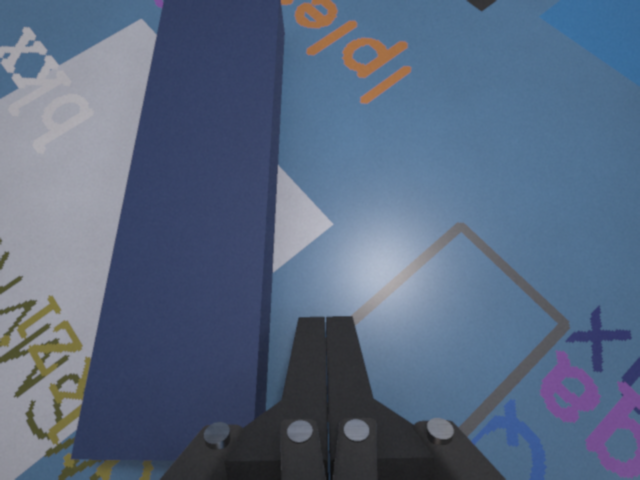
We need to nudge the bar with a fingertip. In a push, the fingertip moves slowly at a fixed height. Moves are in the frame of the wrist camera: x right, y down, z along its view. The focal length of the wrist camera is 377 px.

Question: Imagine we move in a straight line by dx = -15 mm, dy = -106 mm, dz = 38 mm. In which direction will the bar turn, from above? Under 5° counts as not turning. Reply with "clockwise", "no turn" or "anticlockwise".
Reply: no turn

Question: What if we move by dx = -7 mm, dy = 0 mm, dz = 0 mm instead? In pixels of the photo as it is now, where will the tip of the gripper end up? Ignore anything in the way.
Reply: (301, 335)

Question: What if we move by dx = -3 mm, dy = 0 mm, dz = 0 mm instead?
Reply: (315, 335)

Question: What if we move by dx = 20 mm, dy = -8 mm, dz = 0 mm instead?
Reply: (394, 307)
